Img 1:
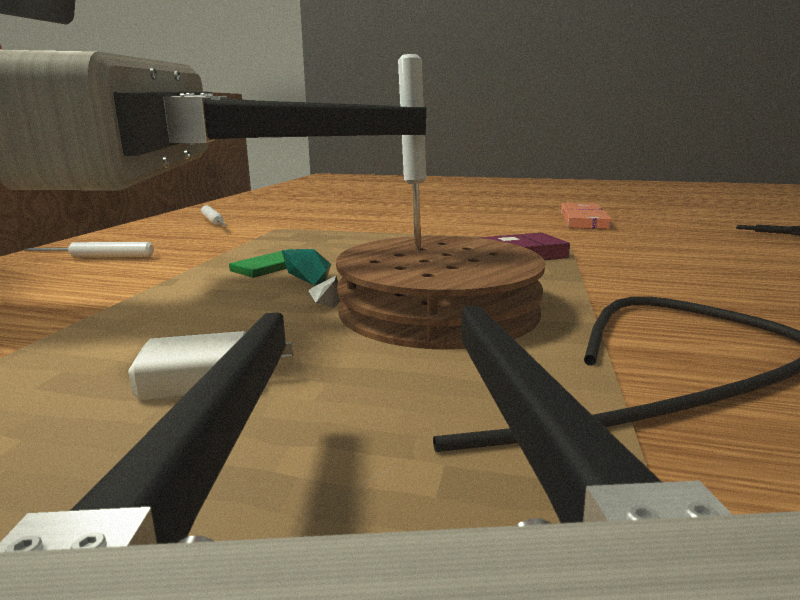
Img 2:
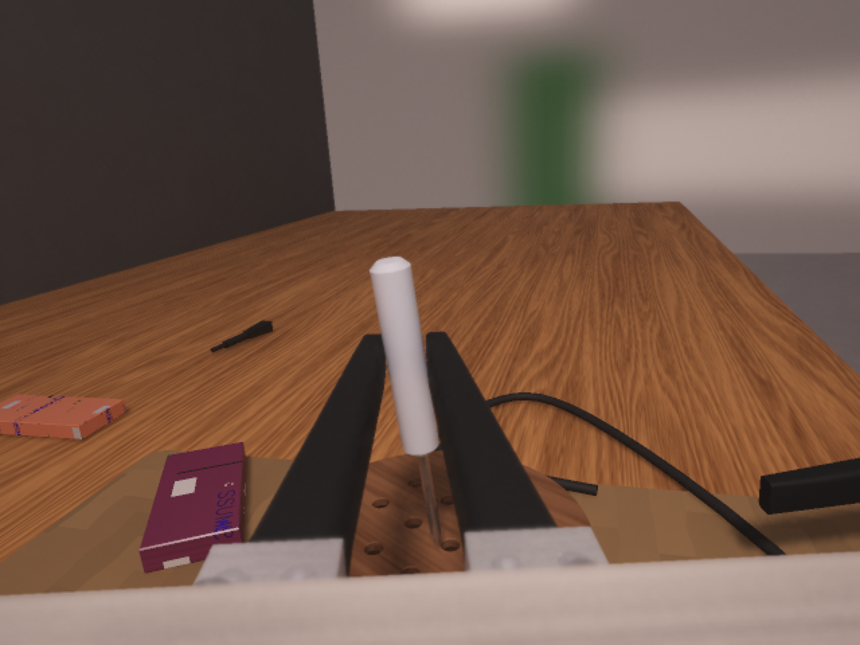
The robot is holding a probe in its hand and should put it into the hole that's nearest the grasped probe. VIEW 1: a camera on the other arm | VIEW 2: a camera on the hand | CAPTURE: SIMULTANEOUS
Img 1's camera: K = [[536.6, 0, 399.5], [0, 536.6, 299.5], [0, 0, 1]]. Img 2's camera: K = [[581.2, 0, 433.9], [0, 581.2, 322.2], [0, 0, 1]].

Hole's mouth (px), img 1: (425, 260)
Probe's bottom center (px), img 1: (418, 253)
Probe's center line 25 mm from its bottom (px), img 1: (416, 207)
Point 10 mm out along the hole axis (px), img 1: (425, 242)
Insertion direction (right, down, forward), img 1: [0.01, 0.94, 0.33]
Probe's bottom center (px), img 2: (437, 544)
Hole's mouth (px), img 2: (450, 544)
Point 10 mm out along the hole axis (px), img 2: (448, 520)
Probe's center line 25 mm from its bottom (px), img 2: (427, 482)
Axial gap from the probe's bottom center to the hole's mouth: 0.3 cm
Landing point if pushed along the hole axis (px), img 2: (438, 551)
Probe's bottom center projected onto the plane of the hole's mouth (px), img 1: (418, 258)

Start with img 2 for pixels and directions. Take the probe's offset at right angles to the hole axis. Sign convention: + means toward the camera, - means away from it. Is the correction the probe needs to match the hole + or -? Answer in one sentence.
The correction is -.

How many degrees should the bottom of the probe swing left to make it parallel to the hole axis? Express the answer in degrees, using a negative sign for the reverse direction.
5

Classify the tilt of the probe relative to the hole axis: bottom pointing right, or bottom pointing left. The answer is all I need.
Right

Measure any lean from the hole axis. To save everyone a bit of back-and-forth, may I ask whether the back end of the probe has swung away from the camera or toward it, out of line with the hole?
Toward

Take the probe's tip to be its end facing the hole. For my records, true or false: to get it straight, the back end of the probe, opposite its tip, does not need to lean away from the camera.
False

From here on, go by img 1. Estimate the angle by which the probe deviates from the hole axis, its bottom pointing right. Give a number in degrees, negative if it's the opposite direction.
3

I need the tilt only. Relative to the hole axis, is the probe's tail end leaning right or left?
Left

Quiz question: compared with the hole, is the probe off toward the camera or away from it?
Away from it

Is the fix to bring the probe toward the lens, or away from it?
Toward the lens, 4 mm.
